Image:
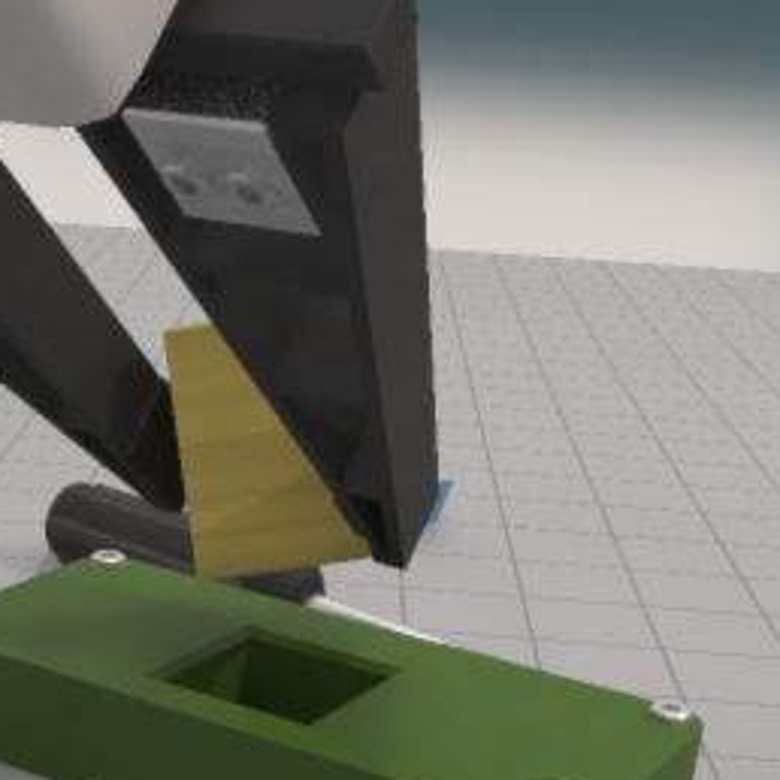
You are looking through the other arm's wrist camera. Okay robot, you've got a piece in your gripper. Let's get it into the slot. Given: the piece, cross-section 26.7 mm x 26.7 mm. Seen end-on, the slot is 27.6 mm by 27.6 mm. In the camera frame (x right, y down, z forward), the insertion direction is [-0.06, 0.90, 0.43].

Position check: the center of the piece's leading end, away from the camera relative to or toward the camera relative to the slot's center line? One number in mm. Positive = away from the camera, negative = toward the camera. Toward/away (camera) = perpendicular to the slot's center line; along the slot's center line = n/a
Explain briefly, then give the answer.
Lower end at (289, 567), slot at (276, 672)
Gap along the axis ≈ 15.5 mm
Pushed straight in, it lands at (283, 657)
Its miss has a component of 15.4 px away from the camera
Scale that way ≈ 2.25 px/mm
Offset = 15.4 / 2.25 = 6.8 mm
Final answer: +6.8

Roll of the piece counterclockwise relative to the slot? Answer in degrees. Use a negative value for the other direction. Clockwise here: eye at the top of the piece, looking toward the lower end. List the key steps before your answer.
Across its lower end, its midline runs from (212, 577) to (368, 556)
Matched to the slot, that would run from (225, 575) to (357, 559)
So it's rolled about 28° counterclockwise
Final answer: +28

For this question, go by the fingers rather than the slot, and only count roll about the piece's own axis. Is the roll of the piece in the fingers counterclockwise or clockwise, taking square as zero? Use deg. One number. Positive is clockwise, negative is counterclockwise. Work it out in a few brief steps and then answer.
Across its lower end, its midline runs from (212, 577) to (368, 556)
Square in the fingers, that would run from (224, 575) to (358, 558)
So it's rolled about 27° counterclockwise
Final answer: -27

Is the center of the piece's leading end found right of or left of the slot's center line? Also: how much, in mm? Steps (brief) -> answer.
Lower end at (289, 567), slot at (276, 672)
Gap along the axis ≈ 15.5 mm
Pushed straight in, it lands at (283, 657)
Its miss has a component of 5.8 px right
Scale that way ≈ 6.15 px/mm
Offset = 5.8 / 6.15 = 0.9 mm
Final answer: 0.9 mm right

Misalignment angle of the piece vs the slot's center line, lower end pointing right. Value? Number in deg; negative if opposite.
+12

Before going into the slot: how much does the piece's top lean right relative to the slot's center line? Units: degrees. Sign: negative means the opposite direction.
-12

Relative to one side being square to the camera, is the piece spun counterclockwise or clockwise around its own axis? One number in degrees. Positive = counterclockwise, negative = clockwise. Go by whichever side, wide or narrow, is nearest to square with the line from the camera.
-4

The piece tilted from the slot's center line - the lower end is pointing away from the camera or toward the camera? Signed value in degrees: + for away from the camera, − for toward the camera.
-17

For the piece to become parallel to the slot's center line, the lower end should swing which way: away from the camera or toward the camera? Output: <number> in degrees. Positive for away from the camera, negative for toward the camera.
+17

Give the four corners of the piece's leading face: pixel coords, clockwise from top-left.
(203, 581), (220, 574), (369, 554), (366, 559)

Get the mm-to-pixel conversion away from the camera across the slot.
2.3

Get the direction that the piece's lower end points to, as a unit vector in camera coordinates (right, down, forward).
[0.14, 0.98, 0.14]

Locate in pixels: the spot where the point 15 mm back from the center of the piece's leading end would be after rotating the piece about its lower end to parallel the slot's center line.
(296, 476)

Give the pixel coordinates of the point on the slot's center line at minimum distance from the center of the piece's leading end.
(282, 580)

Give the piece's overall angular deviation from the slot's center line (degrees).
20
